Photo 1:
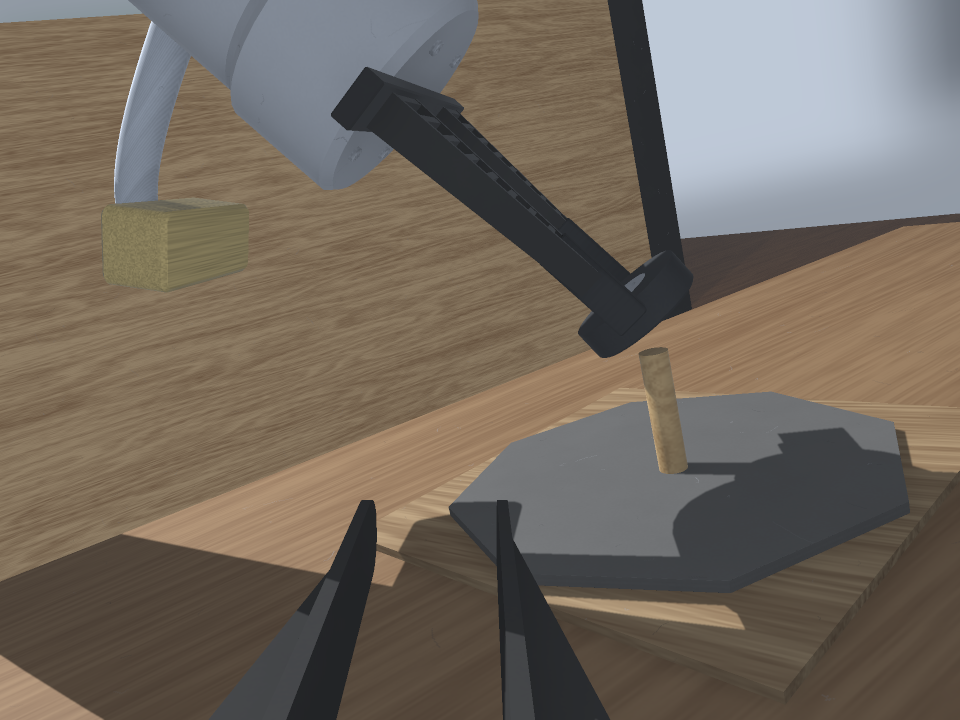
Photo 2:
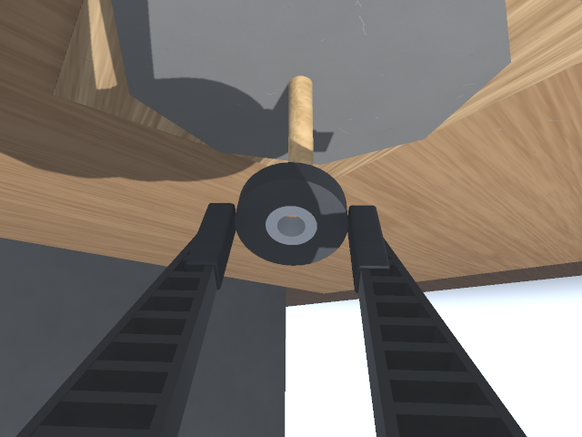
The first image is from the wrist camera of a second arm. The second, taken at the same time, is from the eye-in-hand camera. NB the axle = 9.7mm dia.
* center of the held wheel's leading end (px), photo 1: (646, 317)
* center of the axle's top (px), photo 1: (653, 351)
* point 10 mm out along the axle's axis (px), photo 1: (648, 322)
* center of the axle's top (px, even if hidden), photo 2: (300, 176)
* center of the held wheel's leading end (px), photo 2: (292, 206)
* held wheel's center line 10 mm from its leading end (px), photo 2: (291, 224)
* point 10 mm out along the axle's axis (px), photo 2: (300, 200)
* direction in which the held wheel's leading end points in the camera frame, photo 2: [0.04, -0.64, 0.77]
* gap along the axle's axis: 13 mm
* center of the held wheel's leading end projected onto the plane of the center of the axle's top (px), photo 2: (292, 175)
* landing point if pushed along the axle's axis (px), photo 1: (652, 353)

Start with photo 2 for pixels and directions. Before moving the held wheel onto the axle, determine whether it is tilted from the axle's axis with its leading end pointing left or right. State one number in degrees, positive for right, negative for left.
2

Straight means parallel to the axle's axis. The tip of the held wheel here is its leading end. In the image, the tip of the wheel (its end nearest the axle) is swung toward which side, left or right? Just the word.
right

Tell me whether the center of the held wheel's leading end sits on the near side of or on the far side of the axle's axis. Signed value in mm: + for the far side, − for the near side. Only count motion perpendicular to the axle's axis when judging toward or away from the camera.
0

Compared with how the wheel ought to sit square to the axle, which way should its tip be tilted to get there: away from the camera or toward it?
Toward it

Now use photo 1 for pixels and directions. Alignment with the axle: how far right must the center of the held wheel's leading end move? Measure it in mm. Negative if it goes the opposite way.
0
